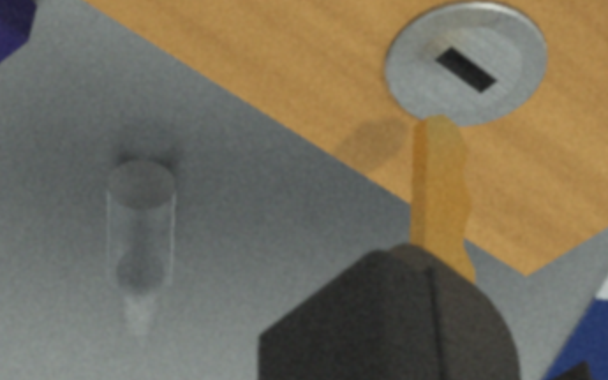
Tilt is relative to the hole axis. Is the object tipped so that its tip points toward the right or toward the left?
Its tip points toward the right.
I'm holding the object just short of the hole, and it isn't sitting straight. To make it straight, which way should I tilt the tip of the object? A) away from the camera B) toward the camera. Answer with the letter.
B
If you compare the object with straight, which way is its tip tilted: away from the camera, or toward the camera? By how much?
Away from the camera, 4.4 degrees
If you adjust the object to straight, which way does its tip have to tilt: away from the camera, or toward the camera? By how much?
Toward the camera, 4.4 degrees
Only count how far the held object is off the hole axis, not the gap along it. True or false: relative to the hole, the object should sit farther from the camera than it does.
False
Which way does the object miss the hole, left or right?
left
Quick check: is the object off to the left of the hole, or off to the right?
It's off to the left.
